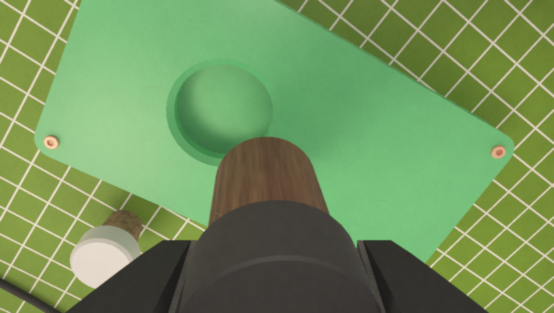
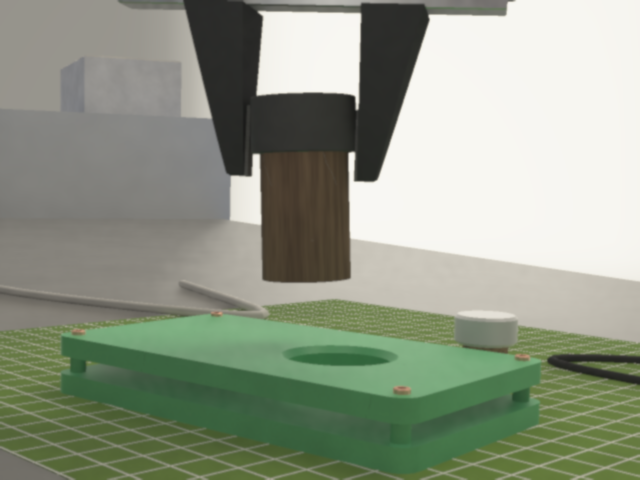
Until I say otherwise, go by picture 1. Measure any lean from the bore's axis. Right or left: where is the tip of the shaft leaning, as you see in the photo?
left

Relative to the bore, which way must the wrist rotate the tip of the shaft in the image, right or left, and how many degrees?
Right, 2 degrees

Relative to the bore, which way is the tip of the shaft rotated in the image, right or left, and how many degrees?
Left, 2 degrees

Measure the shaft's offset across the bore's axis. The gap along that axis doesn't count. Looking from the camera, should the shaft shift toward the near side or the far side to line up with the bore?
Near side

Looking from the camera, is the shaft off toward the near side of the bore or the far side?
Far side

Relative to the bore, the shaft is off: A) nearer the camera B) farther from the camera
B

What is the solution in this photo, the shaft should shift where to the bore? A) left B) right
A

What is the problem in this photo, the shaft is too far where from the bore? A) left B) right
B
